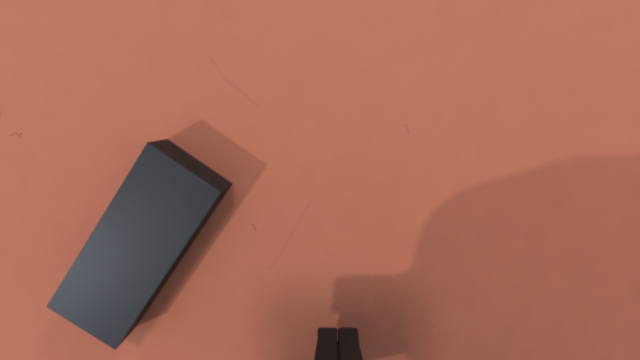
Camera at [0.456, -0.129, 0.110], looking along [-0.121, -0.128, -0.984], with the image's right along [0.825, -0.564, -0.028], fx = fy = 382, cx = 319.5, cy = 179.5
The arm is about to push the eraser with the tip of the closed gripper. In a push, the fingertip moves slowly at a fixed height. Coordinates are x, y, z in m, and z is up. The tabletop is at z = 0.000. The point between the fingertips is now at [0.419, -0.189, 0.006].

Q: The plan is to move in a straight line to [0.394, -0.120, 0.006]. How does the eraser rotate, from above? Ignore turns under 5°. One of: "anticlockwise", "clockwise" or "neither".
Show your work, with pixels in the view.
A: The push goes from [337, 351] to [130, 211].
In the view, it goes mostly left.
The center of mass is at [141, 243].
The push's line passes above the center of mass.
Pushing left, above the center of mass, turns it counterclockwise.
Answer: anticlockwise
